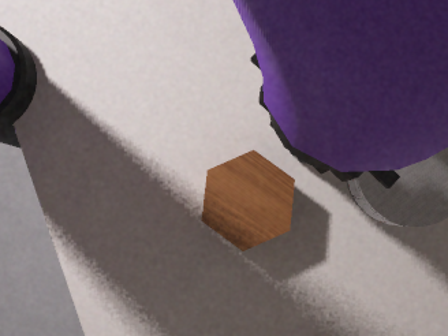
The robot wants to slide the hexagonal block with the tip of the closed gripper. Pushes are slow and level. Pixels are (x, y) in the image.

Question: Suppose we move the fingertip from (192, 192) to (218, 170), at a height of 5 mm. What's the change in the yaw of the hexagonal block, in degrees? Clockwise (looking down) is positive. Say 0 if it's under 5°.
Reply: 26
